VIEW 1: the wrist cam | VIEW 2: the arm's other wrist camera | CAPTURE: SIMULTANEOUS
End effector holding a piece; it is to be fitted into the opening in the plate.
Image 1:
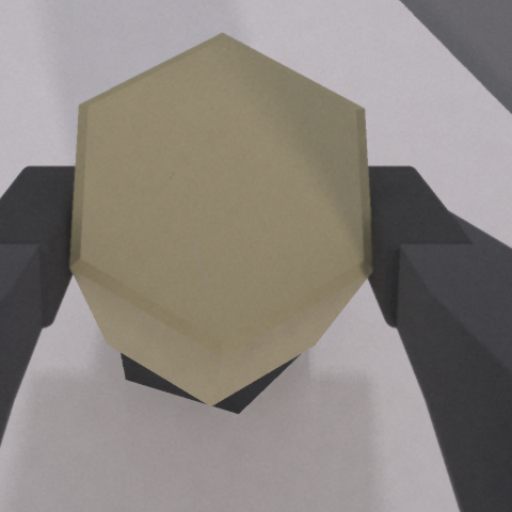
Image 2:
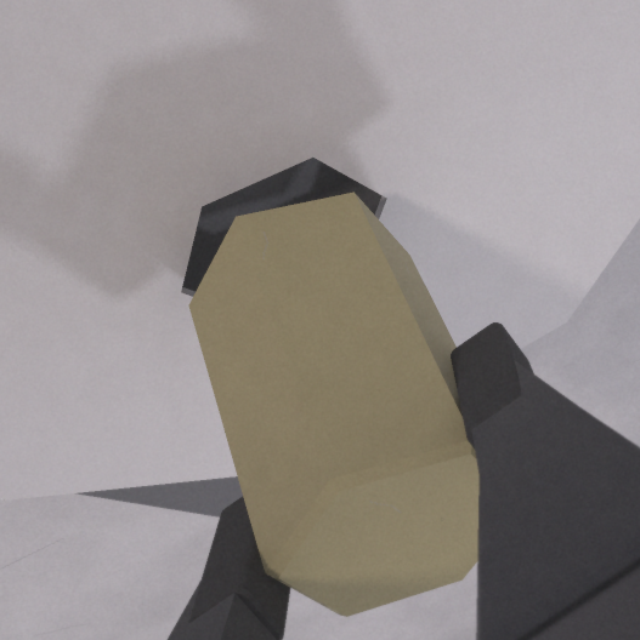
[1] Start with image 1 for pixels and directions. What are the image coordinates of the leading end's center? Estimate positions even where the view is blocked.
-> (211, 287)
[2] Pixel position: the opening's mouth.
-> (211, 302)
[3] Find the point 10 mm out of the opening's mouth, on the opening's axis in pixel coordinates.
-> (211, 281)
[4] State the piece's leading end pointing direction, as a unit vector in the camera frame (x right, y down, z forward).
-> [-0.03, 0.35, 0.94]
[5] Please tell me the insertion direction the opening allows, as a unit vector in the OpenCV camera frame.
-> [0.00, 0.46, 0.89]
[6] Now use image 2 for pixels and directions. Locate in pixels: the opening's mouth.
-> (285, 244)
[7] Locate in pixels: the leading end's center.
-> (300, 274)
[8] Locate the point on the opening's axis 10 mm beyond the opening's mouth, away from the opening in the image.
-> (306, 286)
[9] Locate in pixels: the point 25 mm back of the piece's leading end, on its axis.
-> (344, 385)
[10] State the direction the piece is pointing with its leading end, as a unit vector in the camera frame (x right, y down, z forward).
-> [-0.36, -0.66, 0.66]
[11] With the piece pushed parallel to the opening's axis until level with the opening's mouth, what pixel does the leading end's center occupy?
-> (285, 244)
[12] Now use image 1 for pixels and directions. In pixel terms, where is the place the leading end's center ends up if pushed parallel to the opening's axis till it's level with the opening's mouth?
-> (211, 302)
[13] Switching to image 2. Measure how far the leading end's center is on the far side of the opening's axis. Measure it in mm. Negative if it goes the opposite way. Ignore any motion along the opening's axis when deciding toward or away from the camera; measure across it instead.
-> 0.0
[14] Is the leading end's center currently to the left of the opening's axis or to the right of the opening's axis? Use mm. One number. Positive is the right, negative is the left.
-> 0.0
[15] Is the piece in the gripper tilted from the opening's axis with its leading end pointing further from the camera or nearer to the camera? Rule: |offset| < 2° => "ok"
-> further
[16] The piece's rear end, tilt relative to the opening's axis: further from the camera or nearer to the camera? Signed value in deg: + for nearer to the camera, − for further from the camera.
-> +6
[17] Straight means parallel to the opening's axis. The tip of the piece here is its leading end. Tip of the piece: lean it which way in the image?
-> Left
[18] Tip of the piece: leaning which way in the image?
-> Right
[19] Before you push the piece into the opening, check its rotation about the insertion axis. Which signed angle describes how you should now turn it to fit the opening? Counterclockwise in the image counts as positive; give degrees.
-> +13°
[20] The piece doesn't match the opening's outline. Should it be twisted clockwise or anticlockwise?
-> anticlockwise
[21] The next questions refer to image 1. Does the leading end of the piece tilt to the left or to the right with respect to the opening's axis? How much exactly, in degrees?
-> left, 2°
